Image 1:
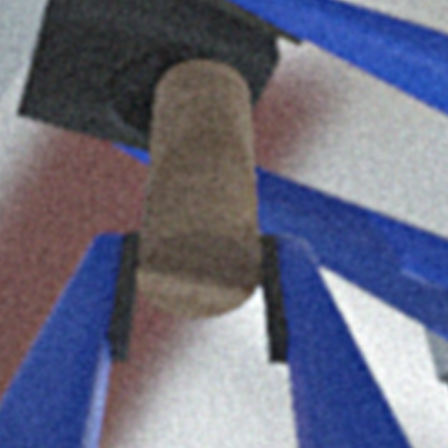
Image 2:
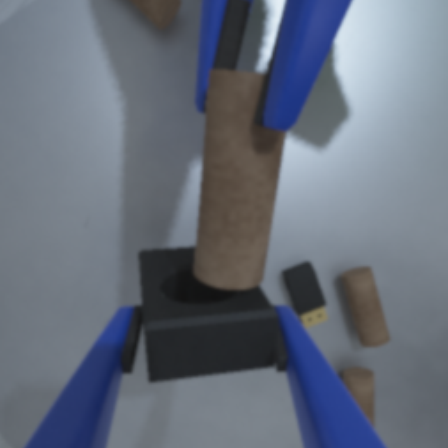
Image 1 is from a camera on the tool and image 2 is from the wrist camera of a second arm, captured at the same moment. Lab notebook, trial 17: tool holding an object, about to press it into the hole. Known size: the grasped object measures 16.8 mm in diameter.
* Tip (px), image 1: (202, 100)
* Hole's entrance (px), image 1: (161, 99)
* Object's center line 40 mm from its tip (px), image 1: (199, 260)
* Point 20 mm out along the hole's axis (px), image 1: (155, 174)
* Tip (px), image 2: (228, 273)
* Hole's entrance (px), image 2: (200, 282)
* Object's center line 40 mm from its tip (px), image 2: (249, 91)
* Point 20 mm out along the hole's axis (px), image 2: (198, 206)
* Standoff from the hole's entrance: 4.7 mm
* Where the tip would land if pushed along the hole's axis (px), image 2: (228, 290)
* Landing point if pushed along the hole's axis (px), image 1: (203, 84)
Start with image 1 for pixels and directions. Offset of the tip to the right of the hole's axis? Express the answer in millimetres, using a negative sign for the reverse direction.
7.4
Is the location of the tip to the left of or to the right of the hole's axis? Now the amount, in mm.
Right, 7.4 mm
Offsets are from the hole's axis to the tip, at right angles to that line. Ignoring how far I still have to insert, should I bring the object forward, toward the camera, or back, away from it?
I should bring it back.
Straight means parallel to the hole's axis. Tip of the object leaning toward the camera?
No
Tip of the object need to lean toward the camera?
Yes
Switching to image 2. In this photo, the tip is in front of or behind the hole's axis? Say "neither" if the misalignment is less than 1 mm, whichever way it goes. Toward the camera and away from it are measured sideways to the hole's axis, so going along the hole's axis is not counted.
In front
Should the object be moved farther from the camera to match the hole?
Yes
